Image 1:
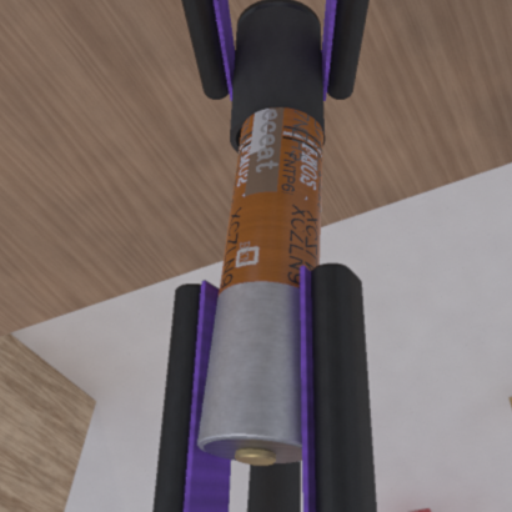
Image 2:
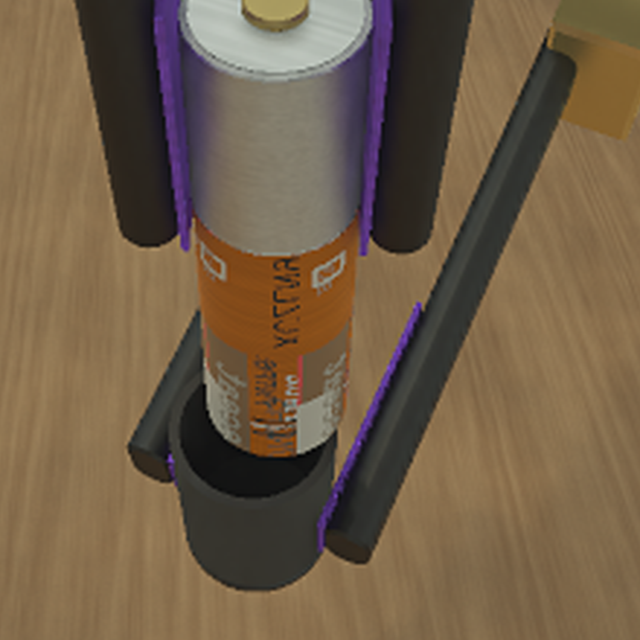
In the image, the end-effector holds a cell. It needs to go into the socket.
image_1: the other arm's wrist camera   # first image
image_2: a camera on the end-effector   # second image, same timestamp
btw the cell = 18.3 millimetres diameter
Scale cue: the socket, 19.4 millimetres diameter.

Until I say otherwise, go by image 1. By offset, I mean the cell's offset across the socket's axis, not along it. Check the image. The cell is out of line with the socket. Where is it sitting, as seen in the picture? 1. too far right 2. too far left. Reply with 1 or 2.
1

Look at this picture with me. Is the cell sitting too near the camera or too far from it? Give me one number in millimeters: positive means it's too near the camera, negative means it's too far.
+4.8 mm

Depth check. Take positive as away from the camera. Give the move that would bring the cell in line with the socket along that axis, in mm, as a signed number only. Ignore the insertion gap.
+4.8

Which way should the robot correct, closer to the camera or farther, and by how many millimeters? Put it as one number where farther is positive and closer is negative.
+4.8 mm

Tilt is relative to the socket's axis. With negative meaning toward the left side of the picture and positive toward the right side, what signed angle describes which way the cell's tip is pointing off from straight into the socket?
+3°

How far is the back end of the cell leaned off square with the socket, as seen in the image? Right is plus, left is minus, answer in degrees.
-3°

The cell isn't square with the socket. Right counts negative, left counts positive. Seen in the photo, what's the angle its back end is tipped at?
3°

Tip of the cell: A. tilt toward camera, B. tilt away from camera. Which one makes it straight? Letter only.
A
